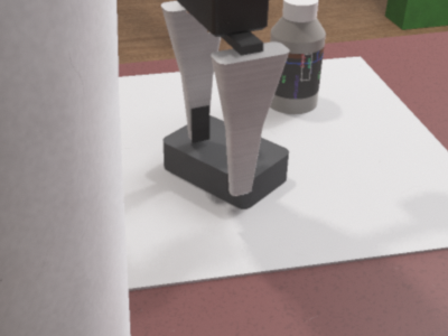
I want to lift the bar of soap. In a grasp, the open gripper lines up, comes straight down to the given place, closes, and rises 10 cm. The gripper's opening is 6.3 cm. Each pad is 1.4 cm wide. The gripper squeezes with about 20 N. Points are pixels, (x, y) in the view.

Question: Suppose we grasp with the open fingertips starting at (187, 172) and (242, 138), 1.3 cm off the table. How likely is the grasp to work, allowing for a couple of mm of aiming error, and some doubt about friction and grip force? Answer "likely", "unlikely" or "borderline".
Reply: likely
